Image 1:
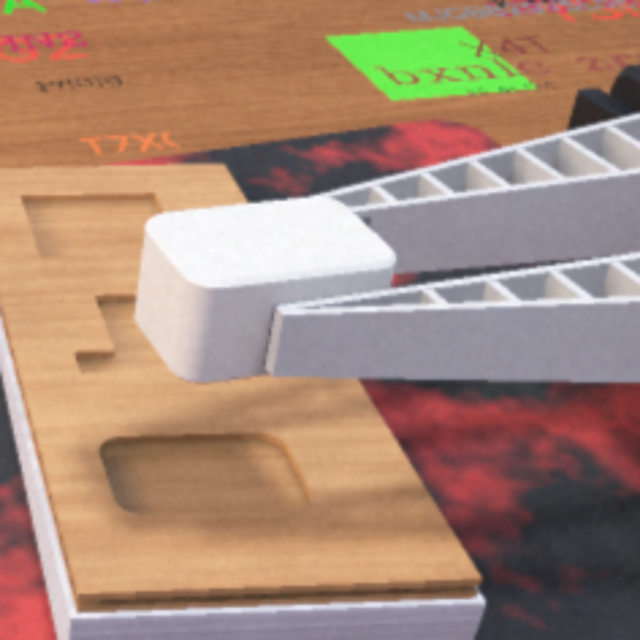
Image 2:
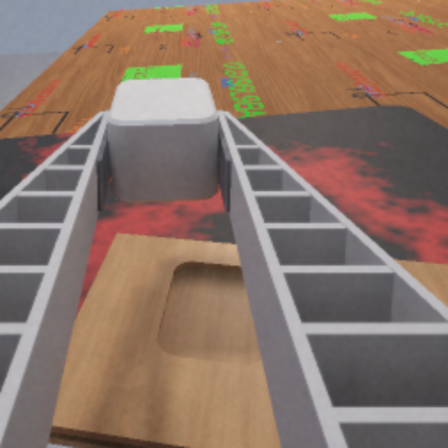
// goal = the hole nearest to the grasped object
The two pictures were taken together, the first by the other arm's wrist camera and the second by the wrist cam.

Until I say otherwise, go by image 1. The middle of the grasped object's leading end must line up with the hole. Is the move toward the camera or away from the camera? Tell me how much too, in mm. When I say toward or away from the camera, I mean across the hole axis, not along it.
Away, 13.4 mm

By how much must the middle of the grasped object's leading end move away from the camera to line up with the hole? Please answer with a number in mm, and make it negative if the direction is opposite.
13.4

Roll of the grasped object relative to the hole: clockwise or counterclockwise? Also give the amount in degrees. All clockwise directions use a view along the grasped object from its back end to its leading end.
Counterclockwise, 10°

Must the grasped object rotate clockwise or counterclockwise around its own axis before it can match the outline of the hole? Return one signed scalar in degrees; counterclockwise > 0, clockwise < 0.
-10

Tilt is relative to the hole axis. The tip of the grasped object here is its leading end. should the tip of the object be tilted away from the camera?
no

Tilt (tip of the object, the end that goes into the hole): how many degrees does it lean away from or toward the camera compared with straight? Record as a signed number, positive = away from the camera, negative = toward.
2°

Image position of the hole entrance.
(203, 472)

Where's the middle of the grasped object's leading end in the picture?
(251, 337)

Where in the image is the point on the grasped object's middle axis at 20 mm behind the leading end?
(269, 238)

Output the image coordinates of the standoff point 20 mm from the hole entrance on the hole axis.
(216, 388)

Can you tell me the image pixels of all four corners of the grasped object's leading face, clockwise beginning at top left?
(132, 314), (313, 292), (377, 360), (183, 386)

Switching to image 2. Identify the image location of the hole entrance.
(215, 306)

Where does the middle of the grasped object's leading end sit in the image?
(164, 169)

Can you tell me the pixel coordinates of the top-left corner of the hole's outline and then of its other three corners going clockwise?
(176, 259), (265, 268), (267, 368), (152, 353)

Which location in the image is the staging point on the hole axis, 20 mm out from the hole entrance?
(216, 240)

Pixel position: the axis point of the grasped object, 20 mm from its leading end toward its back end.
(162, 97)

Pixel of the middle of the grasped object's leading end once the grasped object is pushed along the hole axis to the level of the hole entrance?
(164, 301)

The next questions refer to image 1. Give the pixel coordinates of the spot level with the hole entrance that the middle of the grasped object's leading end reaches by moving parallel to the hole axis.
(222, 514)

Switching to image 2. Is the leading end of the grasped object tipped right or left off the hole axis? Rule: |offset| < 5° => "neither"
neither
